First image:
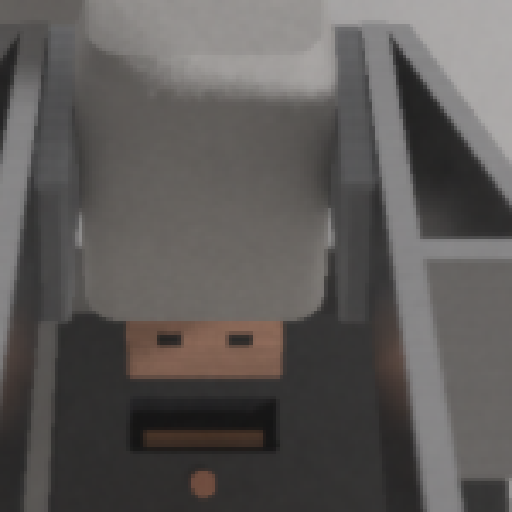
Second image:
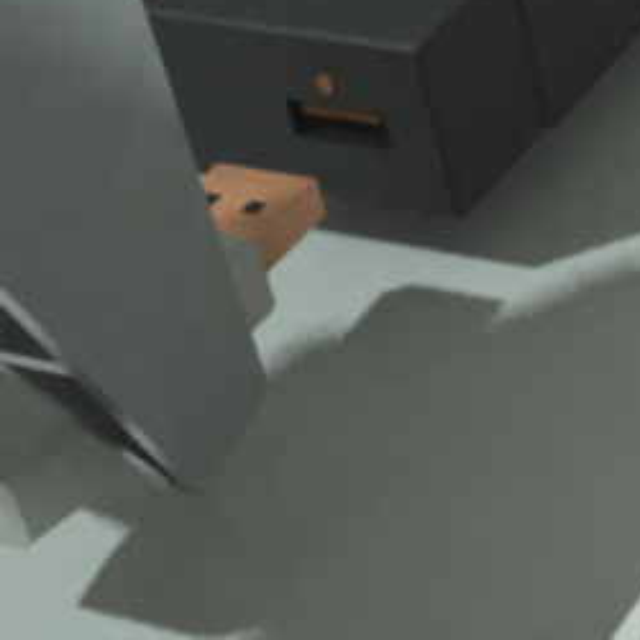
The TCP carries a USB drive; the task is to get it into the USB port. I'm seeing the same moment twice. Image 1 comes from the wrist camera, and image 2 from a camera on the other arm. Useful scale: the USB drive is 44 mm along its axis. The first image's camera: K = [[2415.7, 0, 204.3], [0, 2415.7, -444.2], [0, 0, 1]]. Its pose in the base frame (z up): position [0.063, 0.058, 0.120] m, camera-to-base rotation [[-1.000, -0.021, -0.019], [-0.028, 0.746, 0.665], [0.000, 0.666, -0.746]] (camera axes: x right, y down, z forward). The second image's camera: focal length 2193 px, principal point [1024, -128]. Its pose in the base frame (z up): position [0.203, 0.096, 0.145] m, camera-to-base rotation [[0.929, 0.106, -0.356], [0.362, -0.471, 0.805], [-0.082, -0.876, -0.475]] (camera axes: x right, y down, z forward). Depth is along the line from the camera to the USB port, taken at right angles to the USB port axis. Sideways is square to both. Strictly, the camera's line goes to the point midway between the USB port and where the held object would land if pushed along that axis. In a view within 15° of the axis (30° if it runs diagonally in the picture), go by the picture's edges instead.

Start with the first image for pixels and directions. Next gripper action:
It's lined up and straight, so slide it straight in.
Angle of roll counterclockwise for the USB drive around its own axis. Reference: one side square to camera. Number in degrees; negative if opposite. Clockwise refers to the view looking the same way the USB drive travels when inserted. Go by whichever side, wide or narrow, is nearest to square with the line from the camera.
0.0
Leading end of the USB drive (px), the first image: [204, 352]
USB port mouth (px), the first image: [203, 424]
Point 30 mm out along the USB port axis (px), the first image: [203, 217]
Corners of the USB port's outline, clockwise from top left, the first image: [128, 397], [277, 397], [279, 451], [127, 451]
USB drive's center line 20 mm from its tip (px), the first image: [204, 208]
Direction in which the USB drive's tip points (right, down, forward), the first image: [0.00, 0.75, 0.67]
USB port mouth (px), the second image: [338, 124]
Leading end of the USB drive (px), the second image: [272, 187]
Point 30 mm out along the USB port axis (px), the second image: [148, 307]
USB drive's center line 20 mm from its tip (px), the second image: [140, 315]
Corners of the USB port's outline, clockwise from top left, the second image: [284, 98], [383, 113], [393, 151], [295, 135]
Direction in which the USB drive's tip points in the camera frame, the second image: [0.34, -0.47, 0.81]
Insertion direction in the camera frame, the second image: [0.34, -0.47, 0.81]
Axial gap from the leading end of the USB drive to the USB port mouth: 11.0 mm
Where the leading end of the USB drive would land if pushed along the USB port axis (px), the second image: [337, 125]
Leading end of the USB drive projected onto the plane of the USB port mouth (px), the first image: [204, 423]
